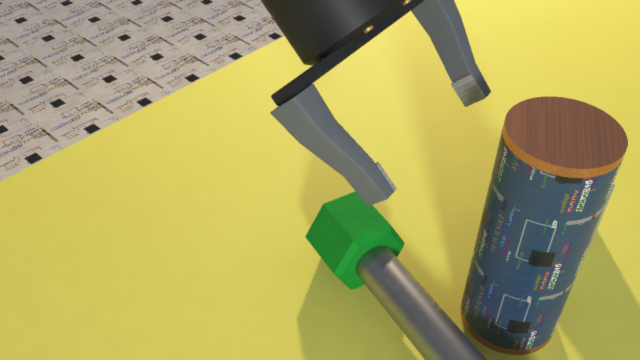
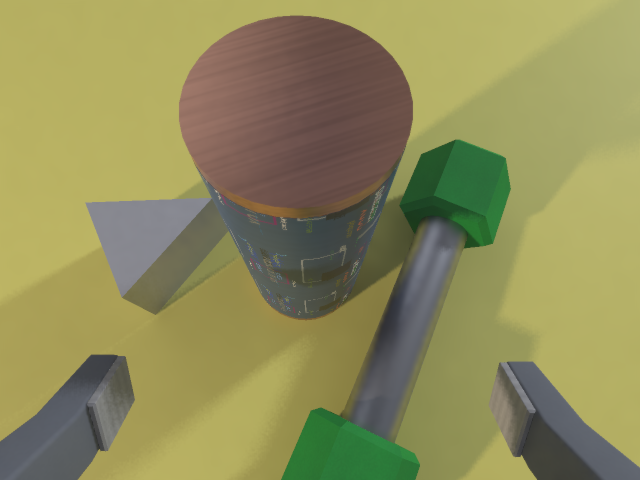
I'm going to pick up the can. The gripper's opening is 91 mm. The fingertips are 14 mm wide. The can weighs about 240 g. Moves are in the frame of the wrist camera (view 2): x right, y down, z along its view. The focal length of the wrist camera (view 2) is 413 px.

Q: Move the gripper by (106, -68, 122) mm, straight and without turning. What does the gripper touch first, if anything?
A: The can

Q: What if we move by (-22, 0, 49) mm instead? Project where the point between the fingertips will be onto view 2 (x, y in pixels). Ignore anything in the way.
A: (256, 335)

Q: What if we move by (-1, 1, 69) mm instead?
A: (314, 325)
